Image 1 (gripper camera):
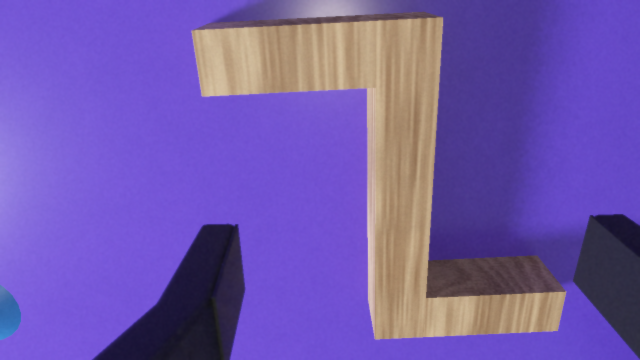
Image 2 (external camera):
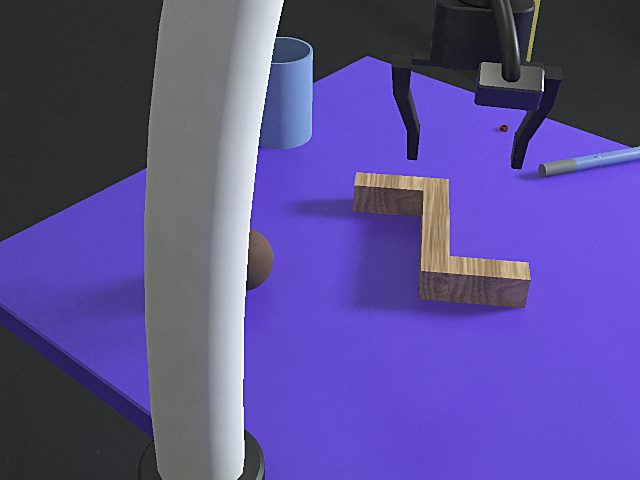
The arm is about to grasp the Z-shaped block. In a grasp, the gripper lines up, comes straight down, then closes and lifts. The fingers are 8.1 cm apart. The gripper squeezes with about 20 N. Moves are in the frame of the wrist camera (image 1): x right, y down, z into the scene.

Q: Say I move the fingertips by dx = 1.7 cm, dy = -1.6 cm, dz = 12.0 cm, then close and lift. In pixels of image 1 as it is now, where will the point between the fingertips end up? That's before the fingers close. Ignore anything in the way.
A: (395, 182)

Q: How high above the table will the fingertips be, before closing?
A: 0.9 cm

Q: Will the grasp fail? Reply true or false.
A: false
